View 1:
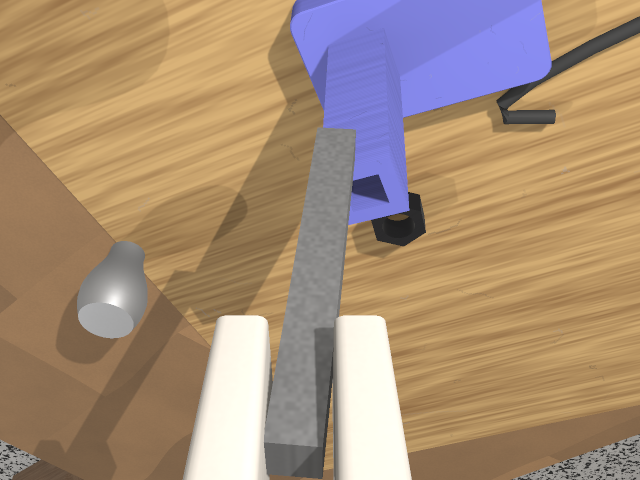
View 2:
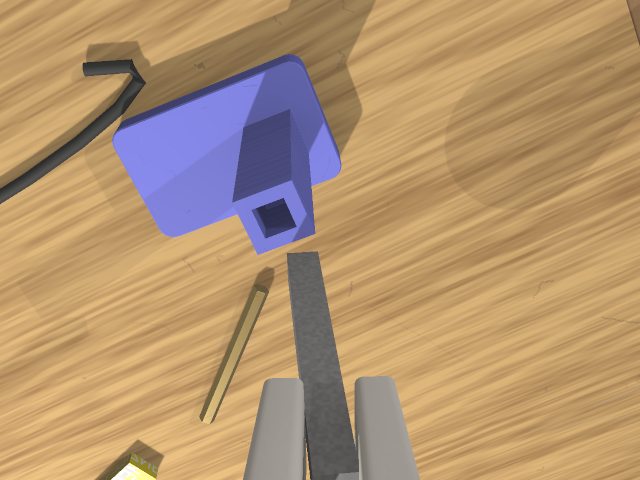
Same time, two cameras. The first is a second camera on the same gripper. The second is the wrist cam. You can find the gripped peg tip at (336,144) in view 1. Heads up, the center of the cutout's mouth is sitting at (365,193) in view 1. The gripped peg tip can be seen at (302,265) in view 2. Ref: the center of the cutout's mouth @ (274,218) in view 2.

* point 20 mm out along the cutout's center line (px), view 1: (365,261)
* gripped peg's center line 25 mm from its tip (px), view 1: (325,227)
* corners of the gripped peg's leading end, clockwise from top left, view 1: (317,127), (356,129), (354,161), (317,158)
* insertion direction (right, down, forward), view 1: [0.04, -0.69, 0.72]
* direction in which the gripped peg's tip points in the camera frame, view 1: [0.09, -0.67, 0.73]
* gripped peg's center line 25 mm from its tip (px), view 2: (311,325)
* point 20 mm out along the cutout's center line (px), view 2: (273,259)
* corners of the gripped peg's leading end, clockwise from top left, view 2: (286,253), (317,251), (318,277), (288,279)
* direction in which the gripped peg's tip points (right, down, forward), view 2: [-0.10, -0.49, 0.87]
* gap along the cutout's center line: 0.4 mm
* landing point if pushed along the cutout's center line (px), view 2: (302,264)
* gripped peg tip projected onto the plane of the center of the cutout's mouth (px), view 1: (336,143)
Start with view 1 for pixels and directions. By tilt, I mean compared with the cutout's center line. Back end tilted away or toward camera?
toward
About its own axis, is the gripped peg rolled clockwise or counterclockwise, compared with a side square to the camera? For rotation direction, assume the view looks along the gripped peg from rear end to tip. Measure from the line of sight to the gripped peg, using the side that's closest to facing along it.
counterclockwise
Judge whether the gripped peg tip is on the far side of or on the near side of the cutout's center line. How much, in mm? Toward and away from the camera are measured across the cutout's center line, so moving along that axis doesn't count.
12.8 mm to the near side
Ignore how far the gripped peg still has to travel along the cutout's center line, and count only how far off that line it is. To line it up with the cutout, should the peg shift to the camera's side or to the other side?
the other side
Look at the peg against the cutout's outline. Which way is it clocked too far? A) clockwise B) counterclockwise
A
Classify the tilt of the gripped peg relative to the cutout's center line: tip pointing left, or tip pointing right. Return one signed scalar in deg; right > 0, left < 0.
3.0
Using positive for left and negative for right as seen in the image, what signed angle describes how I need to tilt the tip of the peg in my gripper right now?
3.0°
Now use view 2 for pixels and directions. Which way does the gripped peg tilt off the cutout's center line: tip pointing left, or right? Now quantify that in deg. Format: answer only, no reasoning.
3.1 degrees left
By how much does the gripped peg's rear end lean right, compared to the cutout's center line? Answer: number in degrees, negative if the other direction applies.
3.1
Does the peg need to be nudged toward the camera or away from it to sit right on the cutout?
Toward it
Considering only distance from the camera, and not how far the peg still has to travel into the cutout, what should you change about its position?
Move it closer to the camera
